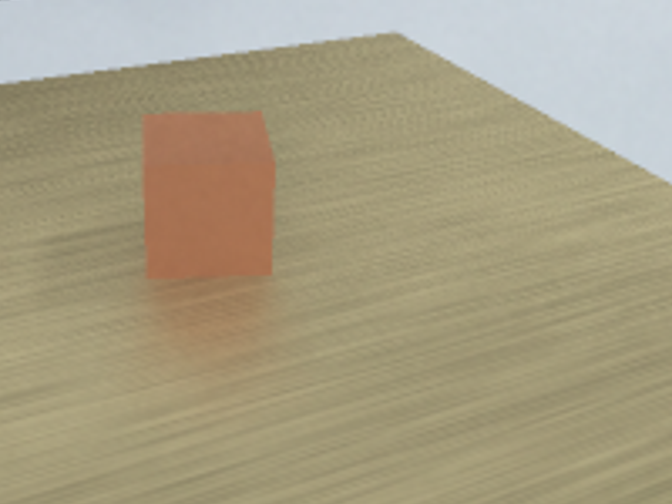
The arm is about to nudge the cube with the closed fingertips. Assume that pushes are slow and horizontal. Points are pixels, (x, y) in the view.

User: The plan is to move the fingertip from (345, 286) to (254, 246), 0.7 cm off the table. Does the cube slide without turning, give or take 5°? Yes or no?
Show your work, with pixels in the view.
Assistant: In the view, it goes mostly left.
The center of mass is at (205, 192). Projected to the push's height, it's at (206, 225).
The push's line passes through the center of mass.
Pushing left, through the center of mass, slides it with almost no turn.
Answer: Yes
